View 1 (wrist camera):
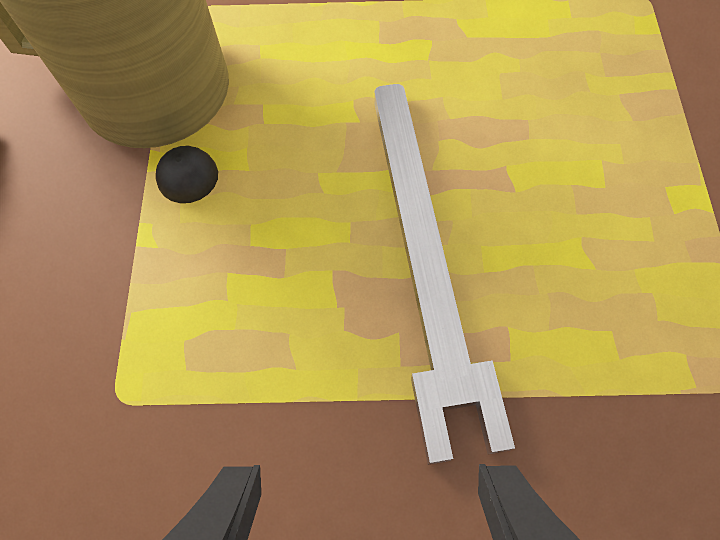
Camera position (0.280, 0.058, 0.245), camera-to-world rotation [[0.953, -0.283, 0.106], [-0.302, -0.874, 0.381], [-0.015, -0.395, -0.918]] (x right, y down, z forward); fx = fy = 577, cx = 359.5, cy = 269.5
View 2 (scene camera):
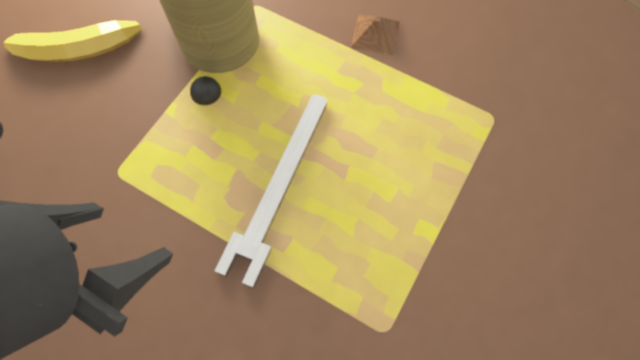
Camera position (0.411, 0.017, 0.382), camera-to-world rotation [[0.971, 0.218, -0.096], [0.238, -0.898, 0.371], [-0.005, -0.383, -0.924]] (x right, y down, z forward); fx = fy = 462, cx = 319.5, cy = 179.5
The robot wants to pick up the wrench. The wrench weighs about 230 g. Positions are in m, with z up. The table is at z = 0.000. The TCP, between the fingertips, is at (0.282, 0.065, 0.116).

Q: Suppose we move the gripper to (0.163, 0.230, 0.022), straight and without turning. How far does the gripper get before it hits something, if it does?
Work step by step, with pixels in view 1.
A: Path of the gripper's tip: (369, 478) to (1, 205)
Height above the table: 0.116 m to 0.022 m
Nothing is in the way.
Answer: All the way

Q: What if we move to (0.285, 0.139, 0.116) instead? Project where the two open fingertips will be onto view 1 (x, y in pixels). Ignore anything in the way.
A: (205, 189) and (380, 187)

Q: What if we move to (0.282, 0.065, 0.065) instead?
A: (290, 489) and (448, 489)

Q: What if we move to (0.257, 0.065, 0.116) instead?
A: (143, 518) and (364, 517)

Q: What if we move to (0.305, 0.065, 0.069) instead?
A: (365, 463) and (524, 463)

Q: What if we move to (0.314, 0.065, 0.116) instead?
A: (400, 433) and (612, 432)

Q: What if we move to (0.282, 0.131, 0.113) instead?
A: (202, 221) and (379, 219)

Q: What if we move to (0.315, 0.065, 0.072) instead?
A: (398, 451) and (558, 451)

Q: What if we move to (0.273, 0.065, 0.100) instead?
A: (235, 495) and (430, 495)
